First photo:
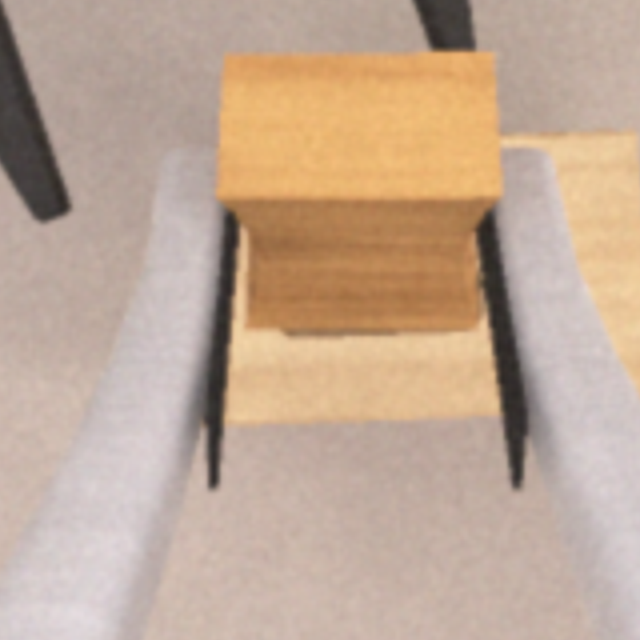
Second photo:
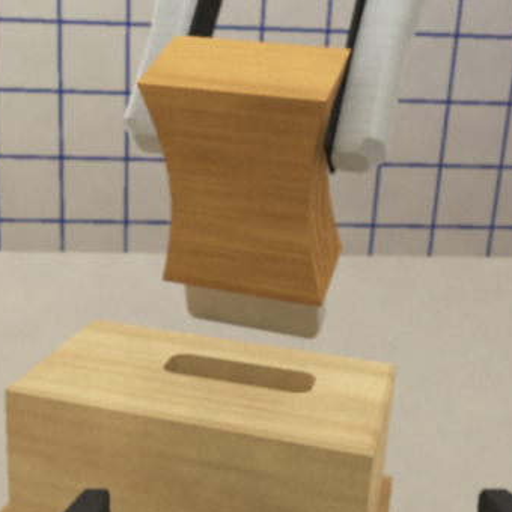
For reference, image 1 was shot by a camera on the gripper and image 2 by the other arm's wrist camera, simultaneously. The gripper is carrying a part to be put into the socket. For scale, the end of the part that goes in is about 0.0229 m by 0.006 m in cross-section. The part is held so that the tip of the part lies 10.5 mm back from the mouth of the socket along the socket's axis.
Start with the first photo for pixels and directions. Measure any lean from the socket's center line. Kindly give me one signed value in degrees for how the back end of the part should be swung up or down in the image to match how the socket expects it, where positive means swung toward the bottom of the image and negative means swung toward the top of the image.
+23°
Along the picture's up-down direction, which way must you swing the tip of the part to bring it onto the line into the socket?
Upward
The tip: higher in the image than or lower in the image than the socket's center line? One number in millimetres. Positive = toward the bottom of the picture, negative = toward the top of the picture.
0.1
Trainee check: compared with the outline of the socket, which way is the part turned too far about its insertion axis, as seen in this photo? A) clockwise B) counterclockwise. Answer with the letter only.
A
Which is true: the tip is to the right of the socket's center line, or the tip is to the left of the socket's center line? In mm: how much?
2.3 mm left
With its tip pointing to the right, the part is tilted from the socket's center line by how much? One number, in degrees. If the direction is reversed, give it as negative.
1
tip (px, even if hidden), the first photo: (361, 302)
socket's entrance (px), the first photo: (378, 298)
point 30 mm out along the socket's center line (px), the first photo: (387, 308)
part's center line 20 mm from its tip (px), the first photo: (360, 234)
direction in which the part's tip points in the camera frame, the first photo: [0.03, 0.54, 0.84]
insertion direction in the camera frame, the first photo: [0.00, 0.17, 0.98]
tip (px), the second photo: (255, 317)
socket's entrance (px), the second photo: (239, 372)
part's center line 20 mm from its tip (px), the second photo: (251, 220)
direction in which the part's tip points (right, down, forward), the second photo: [0.08, 0.76, 0.64]
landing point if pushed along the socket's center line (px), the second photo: (251, 374)
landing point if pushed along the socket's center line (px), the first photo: (359, 298)
